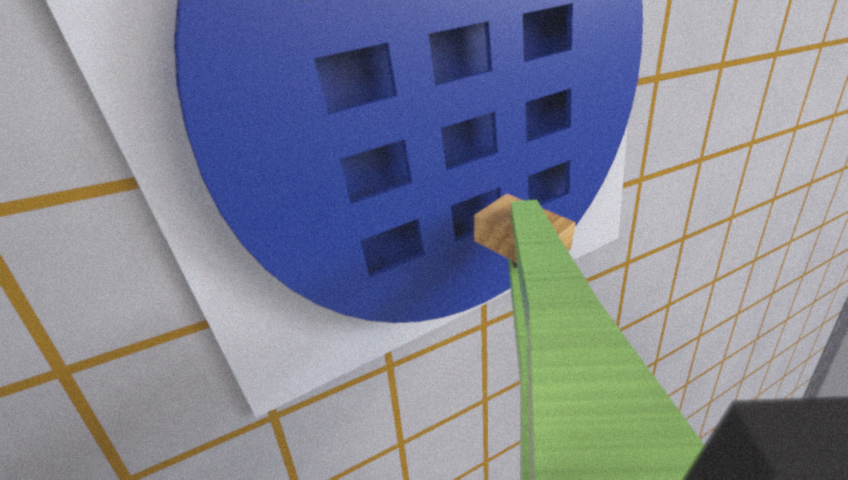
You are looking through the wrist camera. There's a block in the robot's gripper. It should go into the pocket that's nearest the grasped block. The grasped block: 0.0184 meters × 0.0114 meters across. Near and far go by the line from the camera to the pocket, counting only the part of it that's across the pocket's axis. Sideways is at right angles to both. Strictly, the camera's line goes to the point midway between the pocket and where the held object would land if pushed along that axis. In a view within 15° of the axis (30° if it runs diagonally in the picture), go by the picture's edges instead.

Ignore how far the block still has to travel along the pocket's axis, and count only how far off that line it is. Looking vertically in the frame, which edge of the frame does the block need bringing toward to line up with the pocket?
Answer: The bottom edge

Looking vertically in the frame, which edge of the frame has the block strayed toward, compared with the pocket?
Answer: The top edge

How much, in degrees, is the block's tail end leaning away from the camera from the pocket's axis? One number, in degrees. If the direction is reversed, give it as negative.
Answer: +17

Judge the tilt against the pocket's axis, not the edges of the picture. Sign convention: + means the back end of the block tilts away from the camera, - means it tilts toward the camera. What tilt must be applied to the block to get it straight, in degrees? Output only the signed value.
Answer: -17

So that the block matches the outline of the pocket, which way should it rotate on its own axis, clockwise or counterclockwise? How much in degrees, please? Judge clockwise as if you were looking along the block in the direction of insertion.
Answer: clockwise, 1°

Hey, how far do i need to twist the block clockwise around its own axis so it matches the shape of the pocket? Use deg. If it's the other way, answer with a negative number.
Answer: +1

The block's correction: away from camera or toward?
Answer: Toward the camera.

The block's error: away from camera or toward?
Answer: Away from the camera.
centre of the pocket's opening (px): (477, 214)
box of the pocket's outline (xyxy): [450, 186, 502, 241]
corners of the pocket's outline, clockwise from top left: (450, 205), (500, 186), (502, 221), (455, 241)
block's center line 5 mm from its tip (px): (499, 221)
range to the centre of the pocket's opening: 16.6 cm
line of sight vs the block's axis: 60°
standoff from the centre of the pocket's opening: 0.30 cm
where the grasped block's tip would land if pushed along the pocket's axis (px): (484, 213)
